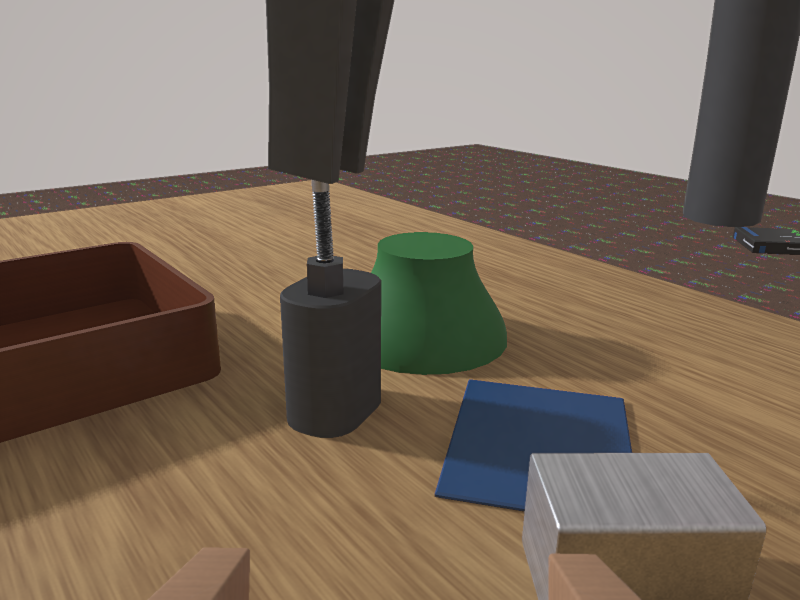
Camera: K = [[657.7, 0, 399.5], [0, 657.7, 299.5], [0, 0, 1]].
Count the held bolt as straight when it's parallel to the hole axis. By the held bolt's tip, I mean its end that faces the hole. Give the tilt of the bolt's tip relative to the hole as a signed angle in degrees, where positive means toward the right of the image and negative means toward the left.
+2.2°

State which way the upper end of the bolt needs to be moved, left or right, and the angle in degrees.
Right, 2.2 degrees

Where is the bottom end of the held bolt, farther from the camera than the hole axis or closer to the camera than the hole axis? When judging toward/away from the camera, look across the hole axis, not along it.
closer

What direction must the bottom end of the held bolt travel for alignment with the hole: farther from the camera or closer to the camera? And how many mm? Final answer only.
3.1 mm farther
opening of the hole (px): (325, 260)
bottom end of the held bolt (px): (325, 258)
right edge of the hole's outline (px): (334, 260)
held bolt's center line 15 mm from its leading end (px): (322, 207)
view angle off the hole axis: 72.2°
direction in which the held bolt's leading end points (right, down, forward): [0.03, 0.93, 0.36]
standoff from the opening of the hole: 1.6 mm
